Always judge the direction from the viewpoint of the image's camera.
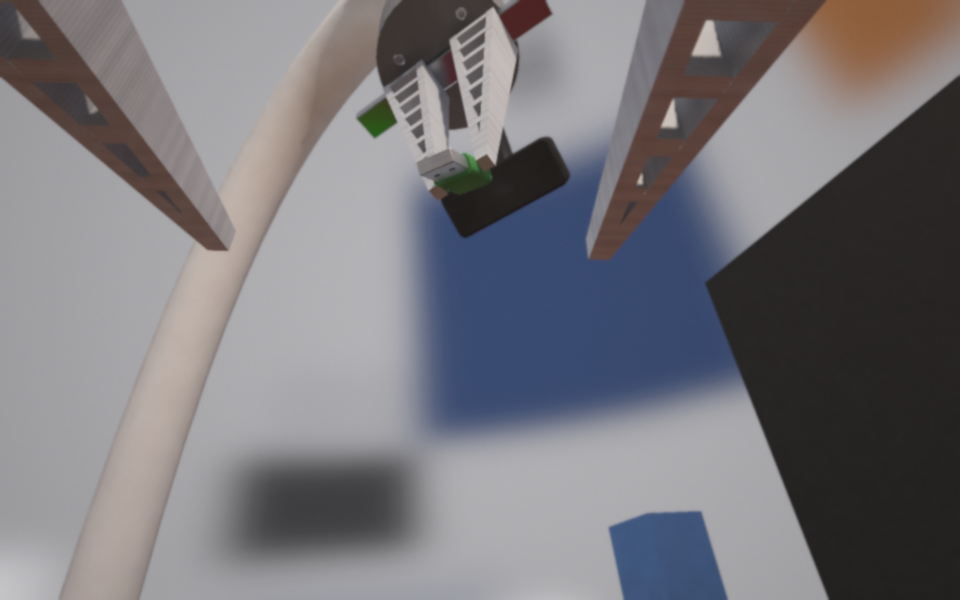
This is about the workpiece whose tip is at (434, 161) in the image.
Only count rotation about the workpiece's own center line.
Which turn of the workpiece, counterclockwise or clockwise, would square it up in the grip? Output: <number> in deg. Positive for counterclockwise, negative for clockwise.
10
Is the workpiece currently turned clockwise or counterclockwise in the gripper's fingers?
clockwise
